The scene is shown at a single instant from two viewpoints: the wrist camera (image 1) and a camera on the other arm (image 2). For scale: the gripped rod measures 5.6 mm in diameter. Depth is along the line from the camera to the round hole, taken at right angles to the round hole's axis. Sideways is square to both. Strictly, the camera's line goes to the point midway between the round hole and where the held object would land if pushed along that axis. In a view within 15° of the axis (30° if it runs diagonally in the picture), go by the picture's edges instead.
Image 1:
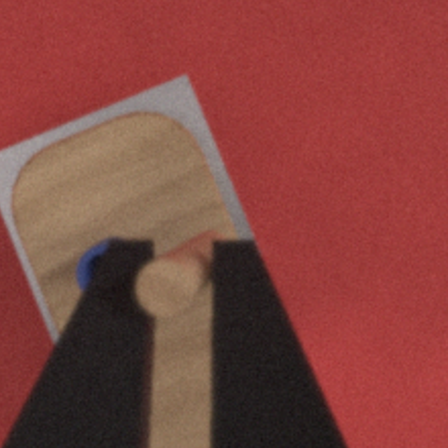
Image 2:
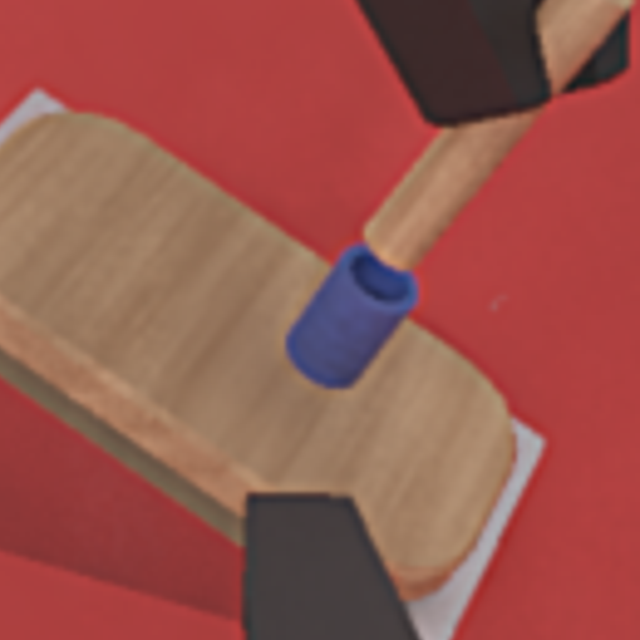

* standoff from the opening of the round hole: 17 mm
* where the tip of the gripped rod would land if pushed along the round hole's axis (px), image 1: (212, 237)
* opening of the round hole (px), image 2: (379, 278)
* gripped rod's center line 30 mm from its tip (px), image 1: (166, 285)
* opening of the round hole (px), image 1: (104, 273)
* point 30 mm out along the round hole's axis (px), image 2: (532, 65)
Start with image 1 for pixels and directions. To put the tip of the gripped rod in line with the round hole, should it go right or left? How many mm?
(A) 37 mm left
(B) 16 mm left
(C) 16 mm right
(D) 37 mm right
B
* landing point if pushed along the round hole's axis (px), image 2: (304, 368)
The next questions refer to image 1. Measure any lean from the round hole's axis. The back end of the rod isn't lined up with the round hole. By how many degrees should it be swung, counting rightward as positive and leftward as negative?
+8°
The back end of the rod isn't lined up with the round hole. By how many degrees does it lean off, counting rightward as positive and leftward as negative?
-8°
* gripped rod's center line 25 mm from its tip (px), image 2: (557, 40)
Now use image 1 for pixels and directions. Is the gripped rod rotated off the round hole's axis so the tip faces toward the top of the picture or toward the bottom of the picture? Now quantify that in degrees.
0°
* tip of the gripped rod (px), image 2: (391, 246)
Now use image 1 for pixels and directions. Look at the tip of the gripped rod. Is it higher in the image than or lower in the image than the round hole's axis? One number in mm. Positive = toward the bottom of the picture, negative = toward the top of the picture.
-5
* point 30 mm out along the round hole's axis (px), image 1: (71, 309)
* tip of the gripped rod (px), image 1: (211, 251)
